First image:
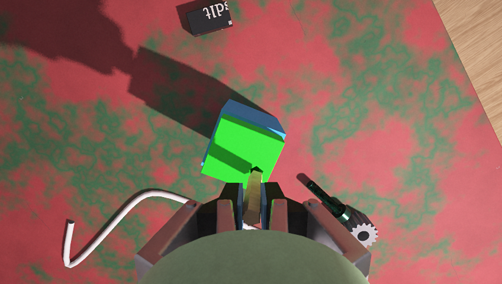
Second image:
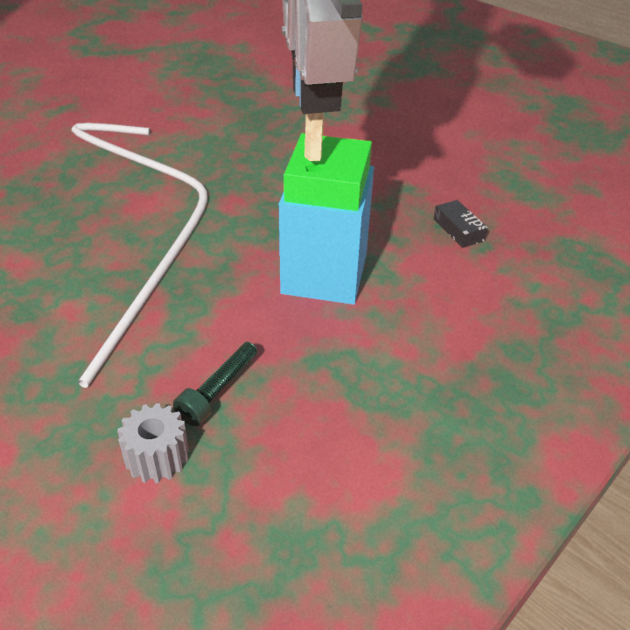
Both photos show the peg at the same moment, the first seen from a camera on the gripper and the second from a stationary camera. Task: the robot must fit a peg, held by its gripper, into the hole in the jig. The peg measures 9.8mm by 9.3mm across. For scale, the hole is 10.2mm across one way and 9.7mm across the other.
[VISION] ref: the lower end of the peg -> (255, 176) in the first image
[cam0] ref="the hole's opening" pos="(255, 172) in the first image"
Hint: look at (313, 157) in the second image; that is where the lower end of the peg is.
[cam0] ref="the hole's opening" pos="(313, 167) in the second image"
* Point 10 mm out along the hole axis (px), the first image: (256, 178)
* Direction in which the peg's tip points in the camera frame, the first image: [0.06, -0.24, 0.97]
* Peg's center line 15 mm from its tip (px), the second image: (314, 132)
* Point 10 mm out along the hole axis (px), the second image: (313, 152)
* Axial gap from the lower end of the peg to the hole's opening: 6.4 mm
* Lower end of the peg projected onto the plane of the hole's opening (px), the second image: (313, 167)
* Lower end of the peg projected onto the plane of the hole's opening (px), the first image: (255, 173)

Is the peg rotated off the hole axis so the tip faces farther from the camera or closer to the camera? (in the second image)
Closer

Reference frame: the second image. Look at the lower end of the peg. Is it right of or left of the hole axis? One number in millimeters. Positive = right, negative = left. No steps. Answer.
-0.1

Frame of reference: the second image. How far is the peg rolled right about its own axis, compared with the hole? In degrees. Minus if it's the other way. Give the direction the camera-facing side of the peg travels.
23

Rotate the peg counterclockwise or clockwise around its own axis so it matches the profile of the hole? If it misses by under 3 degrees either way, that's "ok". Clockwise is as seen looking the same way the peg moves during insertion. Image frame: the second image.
Clockwise

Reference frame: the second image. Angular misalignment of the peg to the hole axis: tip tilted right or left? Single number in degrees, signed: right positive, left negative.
-1

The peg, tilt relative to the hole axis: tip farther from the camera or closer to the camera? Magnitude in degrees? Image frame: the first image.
2 degrees farther
